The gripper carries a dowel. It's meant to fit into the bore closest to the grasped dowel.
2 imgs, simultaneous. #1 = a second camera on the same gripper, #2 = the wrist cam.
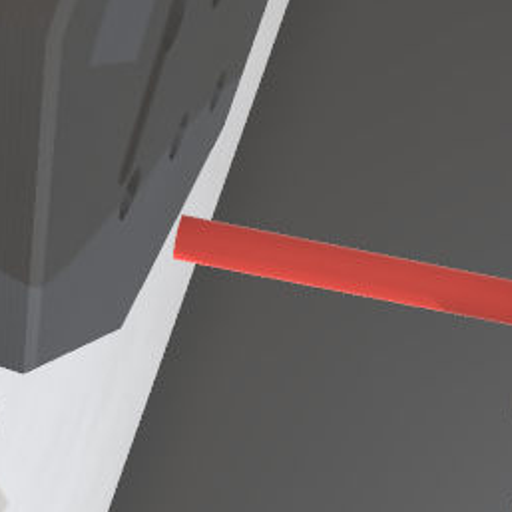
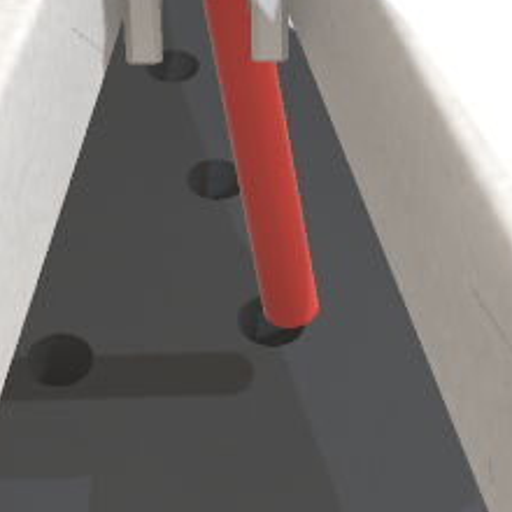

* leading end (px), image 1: [178, 236]
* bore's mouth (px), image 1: [129, 193]
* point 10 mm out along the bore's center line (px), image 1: [216, 224]
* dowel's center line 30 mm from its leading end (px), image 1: [453, 291]
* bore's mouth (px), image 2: [271, 320]
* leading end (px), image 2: [290, 307]
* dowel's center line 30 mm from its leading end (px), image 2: [237, 21]
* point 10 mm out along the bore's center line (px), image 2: [270, 239]
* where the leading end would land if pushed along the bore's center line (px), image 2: [291, 367]
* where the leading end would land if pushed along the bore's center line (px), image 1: [113, 214]

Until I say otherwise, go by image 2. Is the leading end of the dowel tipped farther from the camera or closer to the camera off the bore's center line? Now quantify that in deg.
closer, 3 degrees

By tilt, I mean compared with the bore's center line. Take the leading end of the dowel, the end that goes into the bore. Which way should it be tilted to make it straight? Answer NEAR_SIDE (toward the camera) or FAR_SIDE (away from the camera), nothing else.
FAR_SIDE

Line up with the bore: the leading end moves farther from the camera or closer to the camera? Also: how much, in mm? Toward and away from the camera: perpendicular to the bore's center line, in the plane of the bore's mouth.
farther, 6 mm

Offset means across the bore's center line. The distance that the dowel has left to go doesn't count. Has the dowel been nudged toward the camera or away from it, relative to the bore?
Toward it

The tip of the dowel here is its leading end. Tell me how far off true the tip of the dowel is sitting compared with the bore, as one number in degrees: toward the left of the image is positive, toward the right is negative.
-8°

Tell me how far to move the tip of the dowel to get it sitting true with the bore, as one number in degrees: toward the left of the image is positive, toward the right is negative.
8°

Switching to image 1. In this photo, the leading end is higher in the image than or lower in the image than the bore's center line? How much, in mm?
lower, 3 mm

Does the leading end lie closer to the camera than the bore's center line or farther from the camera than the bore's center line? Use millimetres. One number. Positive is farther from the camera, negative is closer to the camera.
-5
